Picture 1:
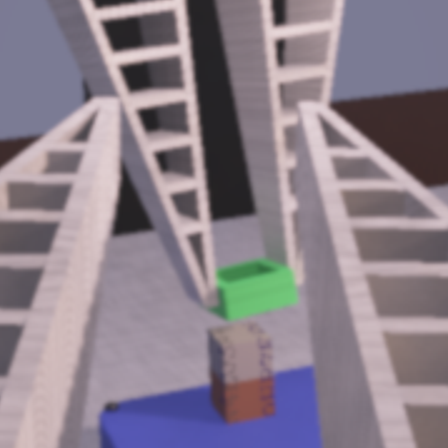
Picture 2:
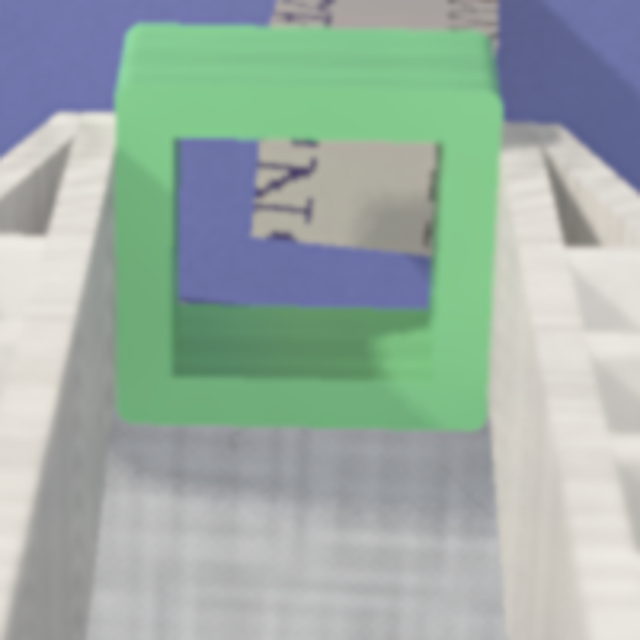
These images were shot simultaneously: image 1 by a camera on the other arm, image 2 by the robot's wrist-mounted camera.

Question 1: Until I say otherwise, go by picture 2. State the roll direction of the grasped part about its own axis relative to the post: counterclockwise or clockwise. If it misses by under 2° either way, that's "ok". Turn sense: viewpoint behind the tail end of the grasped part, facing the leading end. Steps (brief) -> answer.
Across its leading end, its midline runs from (126, 189) to (486, 197)
Matched to the post, that would run from (127, 178) to (485, 207)
So it's rolled about 4° counterclockwise
Final answer: counterclockwise
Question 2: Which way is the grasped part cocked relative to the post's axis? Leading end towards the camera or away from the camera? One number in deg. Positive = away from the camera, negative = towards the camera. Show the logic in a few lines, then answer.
Leading end at (306, 193)
10 mm back along its center line: (305, 258)
If it were straight, that would be at (295, 243)
The difference has a component of 13.9 px away from the camera
At about 14.6 px/mm, that's 13.9 / 14.6 = 1.0 mm
Its tail end leans asin(1.0 / 10) = 6° that way, so its leading end points towards the camera
Final answer: -6
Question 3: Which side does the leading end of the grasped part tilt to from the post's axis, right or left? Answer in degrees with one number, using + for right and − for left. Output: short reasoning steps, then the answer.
Leading end at (306, 193)
10 mm back along its center line: (305, 258)
If it were straight, that would be at (295, 243)
The difference has a component of 12.3 px right
At about 15.54 px/mm, that's 12.3 / 15.54 = 0.8 mm
Its tail end leans asin(0.8 / 10) = 5° that way, so its leading end points left
Final answer: -5
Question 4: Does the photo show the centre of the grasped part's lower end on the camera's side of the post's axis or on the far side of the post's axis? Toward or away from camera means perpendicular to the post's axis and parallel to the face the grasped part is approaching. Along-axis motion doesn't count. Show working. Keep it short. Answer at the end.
Picture 2: leading end at (306, 193), post at (372, 142)
Picture 1: leading end at (247, 304), post at (238, 332)
Let g be the gap along the axis, d the offset away from picture 2's camera, and s the offset to the right in picture 2
s ≈ -3.8 mm
In picture 2 it looks 4.1 mm out along the axis: 0.31 g + 0.95 d + 0.03 s = 4.1
In picture 1 it looks 8.5 mm out along the axis: 0.93 g + 0.35 d - 0.09 s = 8.5
Solving: g = 8.1 mm, d = 1.8 mm
Final answer: far side
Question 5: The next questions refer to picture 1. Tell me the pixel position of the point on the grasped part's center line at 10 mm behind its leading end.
(243, 273)
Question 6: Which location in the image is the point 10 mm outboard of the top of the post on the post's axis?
(237, 302)
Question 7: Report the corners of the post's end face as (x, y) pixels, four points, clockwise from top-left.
(206, 328), (253, 320), (271, 337), (223, 345)
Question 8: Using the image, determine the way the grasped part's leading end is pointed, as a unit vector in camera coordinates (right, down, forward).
[0.15, 0.99, 0.07]
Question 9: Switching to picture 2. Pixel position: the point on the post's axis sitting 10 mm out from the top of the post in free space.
(365, 188)
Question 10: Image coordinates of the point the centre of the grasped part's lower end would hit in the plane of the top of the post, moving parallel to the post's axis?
(314, 156)
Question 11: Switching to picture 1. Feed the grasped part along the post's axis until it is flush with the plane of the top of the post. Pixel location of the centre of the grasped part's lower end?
(249, 329)
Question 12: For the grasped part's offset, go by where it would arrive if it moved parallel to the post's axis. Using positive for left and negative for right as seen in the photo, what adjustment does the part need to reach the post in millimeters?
+3.3 mm
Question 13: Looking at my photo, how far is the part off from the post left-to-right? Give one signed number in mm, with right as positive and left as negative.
+3.3 mm
